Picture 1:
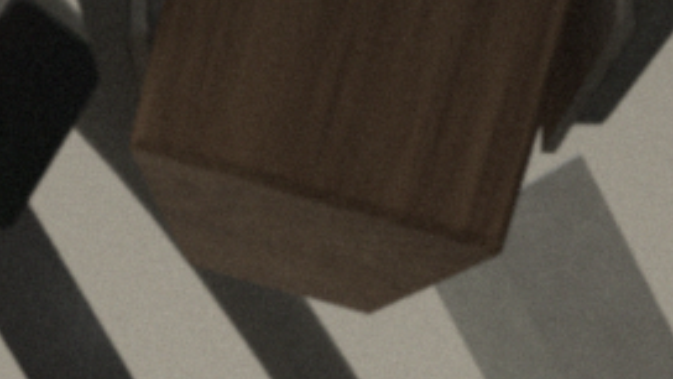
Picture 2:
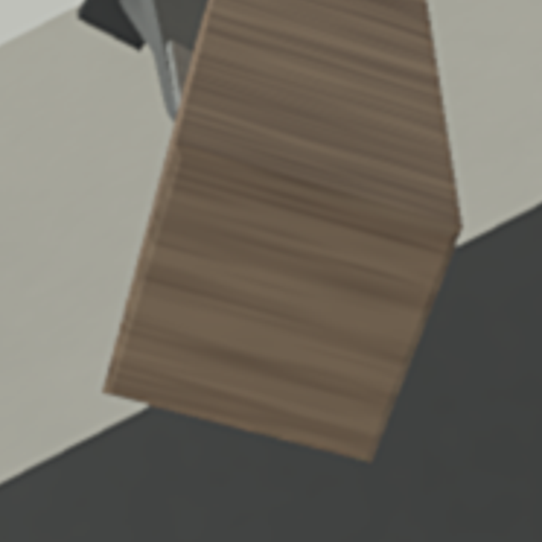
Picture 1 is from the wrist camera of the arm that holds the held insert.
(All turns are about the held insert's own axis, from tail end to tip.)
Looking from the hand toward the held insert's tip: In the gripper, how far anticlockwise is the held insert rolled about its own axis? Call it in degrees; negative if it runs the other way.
-16
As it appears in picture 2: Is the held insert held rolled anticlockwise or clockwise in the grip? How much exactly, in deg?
Anticlockwise, 16 degrees
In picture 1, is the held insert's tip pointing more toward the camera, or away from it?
Away
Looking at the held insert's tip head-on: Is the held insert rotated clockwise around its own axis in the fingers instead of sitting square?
No
